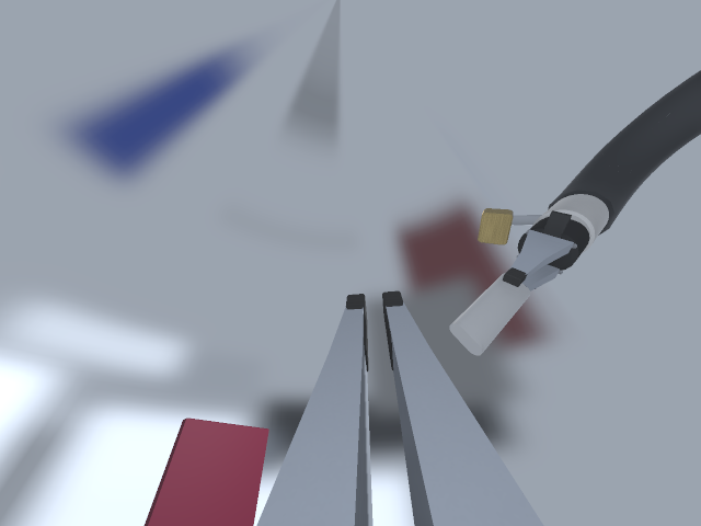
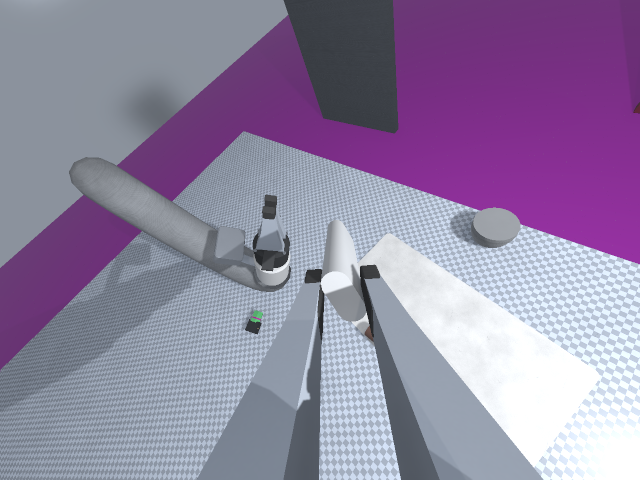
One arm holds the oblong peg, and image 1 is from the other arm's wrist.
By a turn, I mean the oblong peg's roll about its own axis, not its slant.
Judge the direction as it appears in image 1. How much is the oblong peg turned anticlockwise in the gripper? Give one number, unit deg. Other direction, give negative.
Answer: -25

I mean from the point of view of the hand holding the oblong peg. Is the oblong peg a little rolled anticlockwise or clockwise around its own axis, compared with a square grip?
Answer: Anticlockwise

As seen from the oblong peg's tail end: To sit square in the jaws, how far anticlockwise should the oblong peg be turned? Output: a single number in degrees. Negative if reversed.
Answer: -25

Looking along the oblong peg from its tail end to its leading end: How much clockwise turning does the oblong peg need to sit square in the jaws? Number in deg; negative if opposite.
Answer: 25
